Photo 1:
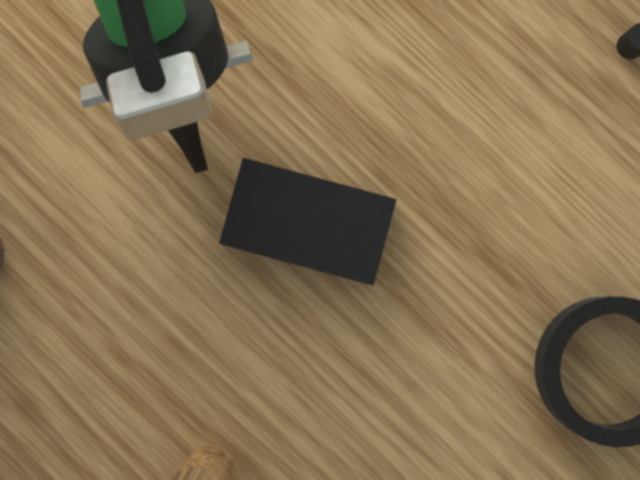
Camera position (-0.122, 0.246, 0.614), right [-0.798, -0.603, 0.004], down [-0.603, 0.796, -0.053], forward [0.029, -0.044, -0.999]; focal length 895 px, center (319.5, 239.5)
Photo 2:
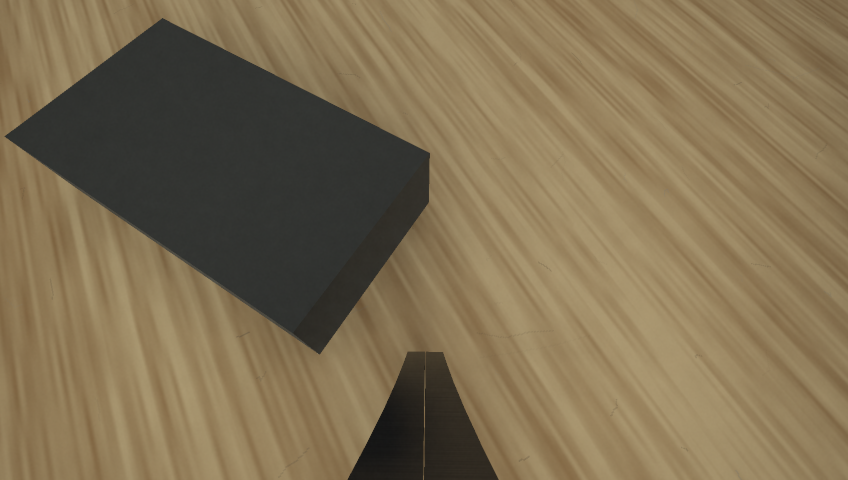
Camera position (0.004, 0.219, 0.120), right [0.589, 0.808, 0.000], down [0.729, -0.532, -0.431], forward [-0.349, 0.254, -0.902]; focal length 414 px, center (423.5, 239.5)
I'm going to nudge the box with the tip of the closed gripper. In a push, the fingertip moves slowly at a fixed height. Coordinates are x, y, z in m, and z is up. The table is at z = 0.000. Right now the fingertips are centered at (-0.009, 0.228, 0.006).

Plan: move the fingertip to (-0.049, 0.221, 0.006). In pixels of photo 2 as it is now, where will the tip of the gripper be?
(325, 272)

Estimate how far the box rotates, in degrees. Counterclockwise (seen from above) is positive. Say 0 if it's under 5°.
0
